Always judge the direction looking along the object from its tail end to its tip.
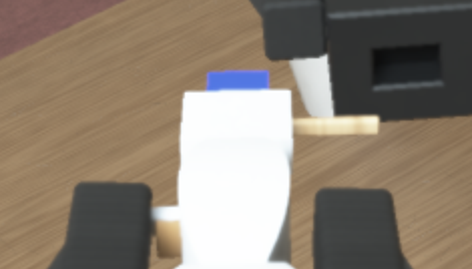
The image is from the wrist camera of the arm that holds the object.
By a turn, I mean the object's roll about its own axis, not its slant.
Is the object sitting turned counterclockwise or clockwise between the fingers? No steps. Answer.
counterclockwise
